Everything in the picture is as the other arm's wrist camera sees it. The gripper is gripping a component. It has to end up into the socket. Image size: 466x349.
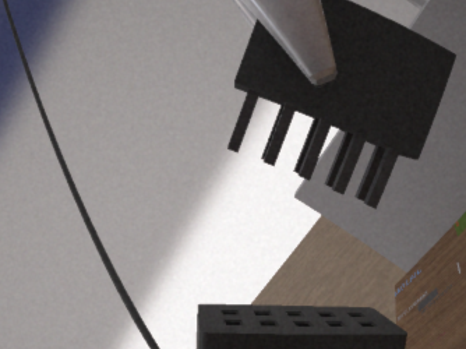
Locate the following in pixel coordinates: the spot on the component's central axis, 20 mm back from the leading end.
x=333, y=91
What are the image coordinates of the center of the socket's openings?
x=299, y=318
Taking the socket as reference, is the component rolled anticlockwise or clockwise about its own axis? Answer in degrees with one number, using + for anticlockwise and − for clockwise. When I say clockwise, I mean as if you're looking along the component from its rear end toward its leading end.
-4
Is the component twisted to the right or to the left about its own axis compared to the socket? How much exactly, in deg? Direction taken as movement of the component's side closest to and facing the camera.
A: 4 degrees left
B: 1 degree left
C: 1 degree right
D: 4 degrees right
A
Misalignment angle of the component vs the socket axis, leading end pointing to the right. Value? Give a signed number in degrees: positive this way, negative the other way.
-19
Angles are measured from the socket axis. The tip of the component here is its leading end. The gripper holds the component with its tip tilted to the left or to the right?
The tip is tilted to the left.
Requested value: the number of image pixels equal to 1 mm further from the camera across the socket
1.2
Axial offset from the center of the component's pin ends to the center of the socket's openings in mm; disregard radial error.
32.8 mm
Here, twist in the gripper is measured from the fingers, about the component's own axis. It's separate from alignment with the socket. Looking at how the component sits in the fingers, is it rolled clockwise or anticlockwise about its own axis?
anticlockwise
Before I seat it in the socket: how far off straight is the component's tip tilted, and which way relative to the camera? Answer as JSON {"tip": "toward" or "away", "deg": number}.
{"tip": "away", "deg": 5}
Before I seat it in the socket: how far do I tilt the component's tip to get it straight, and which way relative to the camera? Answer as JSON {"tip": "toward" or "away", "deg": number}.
{"tip": "toward", "deg": 5}
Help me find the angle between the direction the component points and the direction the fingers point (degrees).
45 degrees
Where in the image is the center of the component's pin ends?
x=300, y=175
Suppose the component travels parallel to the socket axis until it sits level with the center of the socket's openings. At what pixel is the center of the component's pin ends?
x=291, y=320
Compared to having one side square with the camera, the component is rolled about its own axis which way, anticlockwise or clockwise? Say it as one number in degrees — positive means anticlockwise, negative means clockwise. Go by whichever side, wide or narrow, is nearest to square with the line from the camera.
10
